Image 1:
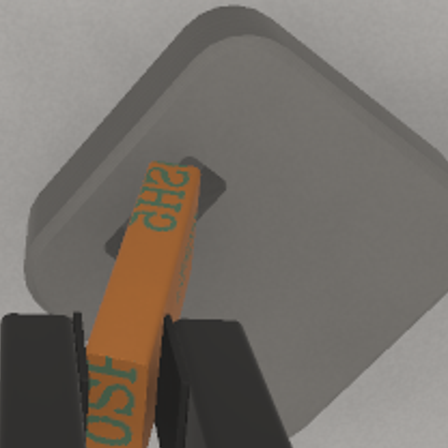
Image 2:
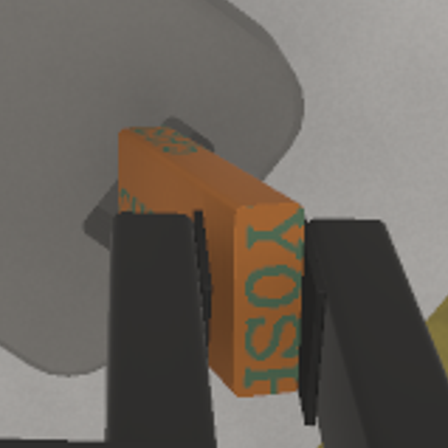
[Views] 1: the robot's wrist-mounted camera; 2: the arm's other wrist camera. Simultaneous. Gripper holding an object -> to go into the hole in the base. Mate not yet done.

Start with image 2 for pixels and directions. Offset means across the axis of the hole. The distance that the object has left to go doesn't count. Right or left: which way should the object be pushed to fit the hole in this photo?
It should be pushed to the right.
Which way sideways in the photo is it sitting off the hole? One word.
left
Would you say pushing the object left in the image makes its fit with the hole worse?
Yes
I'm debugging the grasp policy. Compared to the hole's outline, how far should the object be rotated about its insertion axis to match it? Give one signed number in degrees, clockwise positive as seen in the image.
35.7°
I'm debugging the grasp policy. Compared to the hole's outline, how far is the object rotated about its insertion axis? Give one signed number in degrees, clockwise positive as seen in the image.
-35.7°
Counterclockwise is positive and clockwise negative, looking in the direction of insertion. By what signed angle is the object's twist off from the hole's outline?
+35.7°
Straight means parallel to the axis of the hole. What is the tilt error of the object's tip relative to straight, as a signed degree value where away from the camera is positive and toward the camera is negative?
+6.0°
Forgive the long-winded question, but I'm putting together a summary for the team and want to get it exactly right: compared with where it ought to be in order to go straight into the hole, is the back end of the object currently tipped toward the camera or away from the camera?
Toward
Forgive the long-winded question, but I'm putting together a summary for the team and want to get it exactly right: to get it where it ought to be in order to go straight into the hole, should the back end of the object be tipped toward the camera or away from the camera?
Away
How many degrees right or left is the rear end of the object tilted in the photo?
14.2° right.
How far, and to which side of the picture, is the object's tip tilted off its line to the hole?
14.2° to the left
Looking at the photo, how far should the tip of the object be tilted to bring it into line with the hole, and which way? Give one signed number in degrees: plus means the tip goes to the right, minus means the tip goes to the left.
14.2°
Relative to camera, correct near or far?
Near
